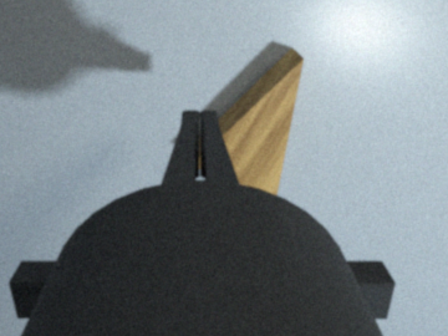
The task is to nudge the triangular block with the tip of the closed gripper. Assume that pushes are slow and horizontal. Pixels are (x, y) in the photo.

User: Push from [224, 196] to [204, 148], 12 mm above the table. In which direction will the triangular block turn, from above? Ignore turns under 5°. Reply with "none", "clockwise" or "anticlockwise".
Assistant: clockwise
